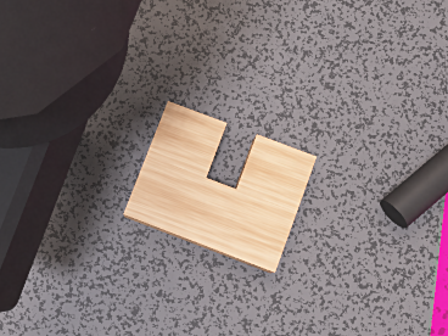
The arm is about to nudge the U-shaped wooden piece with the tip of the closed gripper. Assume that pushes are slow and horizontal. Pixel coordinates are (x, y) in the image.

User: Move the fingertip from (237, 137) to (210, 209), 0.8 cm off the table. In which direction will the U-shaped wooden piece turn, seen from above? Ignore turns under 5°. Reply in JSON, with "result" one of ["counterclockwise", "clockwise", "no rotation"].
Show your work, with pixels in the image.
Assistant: In the image, it goes mostly down.
The center of mass is at (217, 190).
The push's line passes through the center of mass.
Pushing down, through the center of mass, slides it with almost no turn.
Answer: {"result": "no rotation"}
